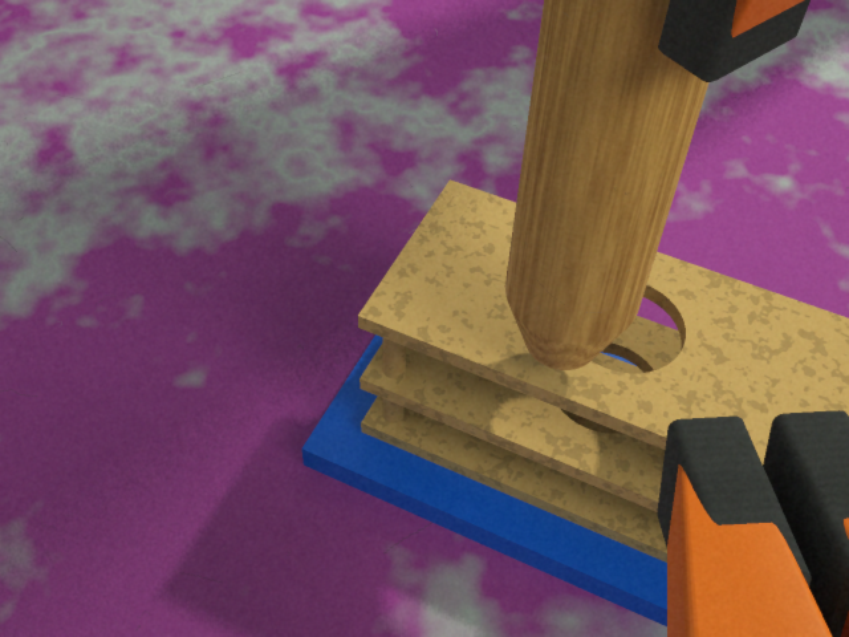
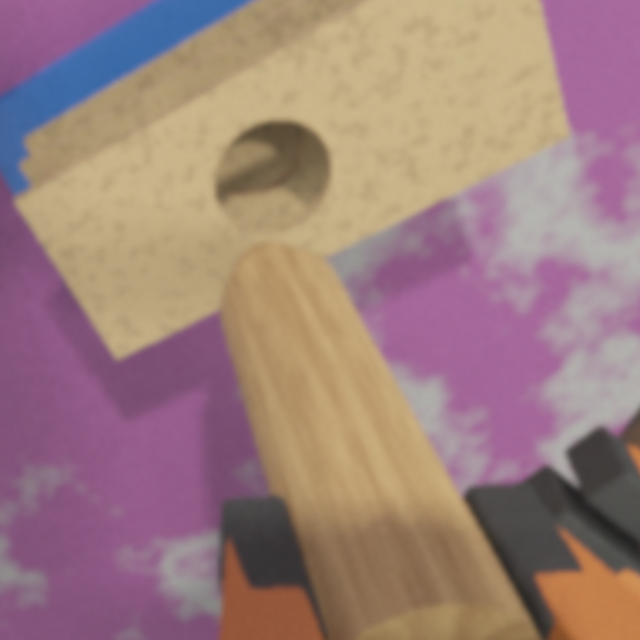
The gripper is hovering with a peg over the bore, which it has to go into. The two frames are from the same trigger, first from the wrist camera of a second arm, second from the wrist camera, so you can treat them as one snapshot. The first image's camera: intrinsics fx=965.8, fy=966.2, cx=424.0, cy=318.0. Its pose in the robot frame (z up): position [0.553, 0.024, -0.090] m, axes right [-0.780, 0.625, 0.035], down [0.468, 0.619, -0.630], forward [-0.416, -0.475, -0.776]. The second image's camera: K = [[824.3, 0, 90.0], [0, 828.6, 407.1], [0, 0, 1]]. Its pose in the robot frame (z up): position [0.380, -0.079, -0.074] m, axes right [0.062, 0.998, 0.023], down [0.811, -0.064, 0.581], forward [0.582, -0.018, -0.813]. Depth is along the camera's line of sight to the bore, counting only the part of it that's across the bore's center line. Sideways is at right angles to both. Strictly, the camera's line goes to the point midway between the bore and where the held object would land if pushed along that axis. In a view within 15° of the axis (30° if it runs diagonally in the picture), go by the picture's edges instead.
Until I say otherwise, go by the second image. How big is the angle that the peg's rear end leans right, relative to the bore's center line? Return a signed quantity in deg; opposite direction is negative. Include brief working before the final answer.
Tip at (266, 270)
50 mm back along its center line: (324, 411)
If it were straight, that would be at (326, 409)
The difference has a component of 3.1 px left
At about 6.4 px/mm, that's 3.1 / 6.4 = 0.5 mm
Its rear end leans asin(0.5 / 50) = 1° that way, so its tip points right
Answer: -1
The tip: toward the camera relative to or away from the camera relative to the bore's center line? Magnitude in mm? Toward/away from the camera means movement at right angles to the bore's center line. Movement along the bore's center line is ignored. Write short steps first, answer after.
The second image: tip at (266, 270), bore at (272, 178)
The first image: tip at (561, 340), bore at (624, 324)
Let g be the gap along the axis, d the offset away from the second image's camera, and s the offset to the right in the second image
s ≈ -9.2 mm
In the second image it looks 15.5 mm out along the axis: 0.41 g + 0.91 d + 0.06 s = 15.5
In the first image it looks -6.4 mm out along the axis: 0.65 g - 0.75 d - 0.05 s = -6.4
Solving: g = 6.4 mm, d = 14.7 mm
Answer: away, 14.7 mm
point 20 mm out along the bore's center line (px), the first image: (646, 255)
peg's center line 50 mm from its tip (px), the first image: (607, 131)
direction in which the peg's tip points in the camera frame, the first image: [-0.03, 0.63, 0.77]
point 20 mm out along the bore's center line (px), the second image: (294, 217)
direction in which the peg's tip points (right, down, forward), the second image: [-0.02, -0.59, 0.81]
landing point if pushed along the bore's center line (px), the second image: (260, 257)
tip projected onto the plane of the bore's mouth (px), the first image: (556, 361)
